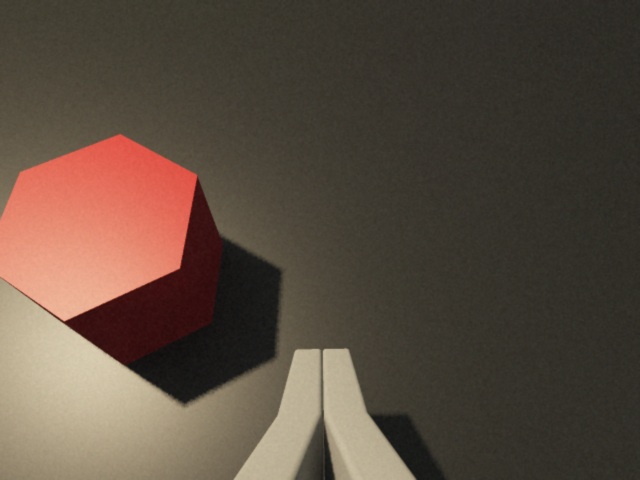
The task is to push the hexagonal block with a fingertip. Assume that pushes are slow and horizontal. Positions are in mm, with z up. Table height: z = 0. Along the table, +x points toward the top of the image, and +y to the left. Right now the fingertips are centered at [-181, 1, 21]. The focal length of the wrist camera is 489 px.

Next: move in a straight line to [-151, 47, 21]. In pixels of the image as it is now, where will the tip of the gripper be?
[134, 259]

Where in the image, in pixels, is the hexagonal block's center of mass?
[122, 252]

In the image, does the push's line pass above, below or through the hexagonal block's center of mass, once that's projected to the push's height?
Through it

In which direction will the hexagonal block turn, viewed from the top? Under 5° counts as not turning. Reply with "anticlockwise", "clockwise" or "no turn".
no turn
